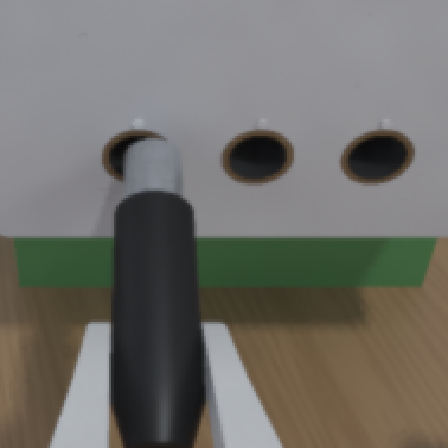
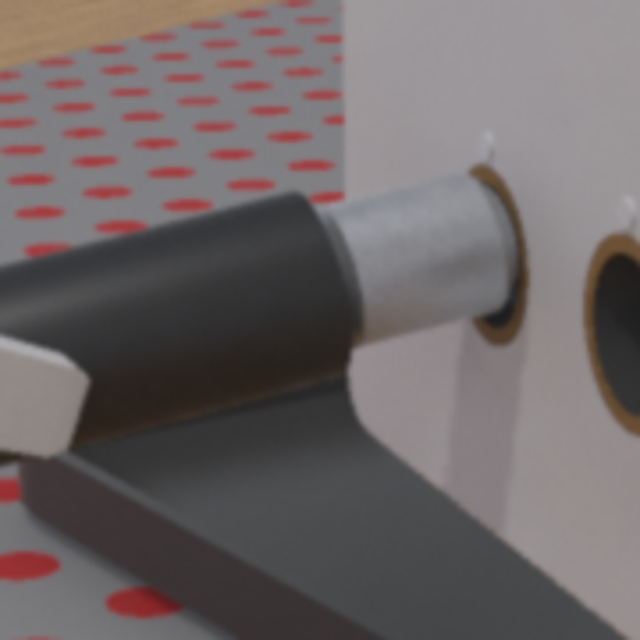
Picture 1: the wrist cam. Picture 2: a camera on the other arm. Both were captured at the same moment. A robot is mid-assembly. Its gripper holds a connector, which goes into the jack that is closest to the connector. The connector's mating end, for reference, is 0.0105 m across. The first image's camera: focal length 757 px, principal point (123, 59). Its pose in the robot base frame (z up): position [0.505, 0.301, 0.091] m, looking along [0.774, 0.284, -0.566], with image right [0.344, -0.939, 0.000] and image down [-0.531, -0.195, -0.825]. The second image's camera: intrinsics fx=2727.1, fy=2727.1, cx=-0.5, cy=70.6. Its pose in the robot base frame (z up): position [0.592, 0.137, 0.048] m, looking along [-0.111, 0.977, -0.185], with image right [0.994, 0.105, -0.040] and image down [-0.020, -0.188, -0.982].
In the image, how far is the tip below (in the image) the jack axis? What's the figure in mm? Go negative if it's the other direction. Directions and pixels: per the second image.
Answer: -1.4

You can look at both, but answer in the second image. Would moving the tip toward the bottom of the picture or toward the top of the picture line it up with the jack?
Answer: down

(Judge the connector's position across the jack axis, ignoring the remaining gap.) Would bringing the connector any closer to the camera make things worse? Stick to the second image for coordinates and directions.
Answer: Yes

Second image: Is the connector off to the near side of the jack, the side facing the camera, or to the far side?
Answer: near

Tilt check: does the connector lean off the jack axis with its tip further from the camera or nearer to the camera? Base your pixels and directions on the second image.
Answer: nearer

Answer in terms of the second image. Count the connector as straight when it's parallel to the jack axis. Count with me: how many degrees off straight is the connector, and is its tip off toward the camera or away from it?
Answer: 3 degrees, toward the camera.
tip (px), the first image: (153, 151)
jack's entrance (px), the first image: (137, 157)
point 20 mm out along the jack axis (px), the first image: (139, 240)
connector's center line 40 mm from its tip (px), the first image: (157, 365)
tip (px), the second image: (496, 235)
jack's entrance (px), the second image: (489, 255)
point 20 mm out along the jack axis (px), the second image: (232, 283)
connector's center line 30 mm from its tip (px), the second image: (104, 338)
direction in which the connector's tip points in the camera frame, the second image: [0.95, -0.23, 0.19]
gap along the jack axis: 0.7 mm
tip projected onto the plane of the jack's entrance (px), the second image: (505, 234)
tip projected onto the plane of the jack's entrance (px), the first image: (152, 148)

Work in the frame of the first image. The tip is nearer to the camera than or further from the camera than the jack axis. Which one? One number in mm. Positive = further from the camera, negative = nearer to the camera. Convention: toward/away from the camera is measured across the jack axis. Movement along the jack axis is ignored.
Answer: -2.1

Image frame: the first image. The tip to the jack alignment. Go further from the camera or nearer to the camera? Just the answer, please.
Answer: further
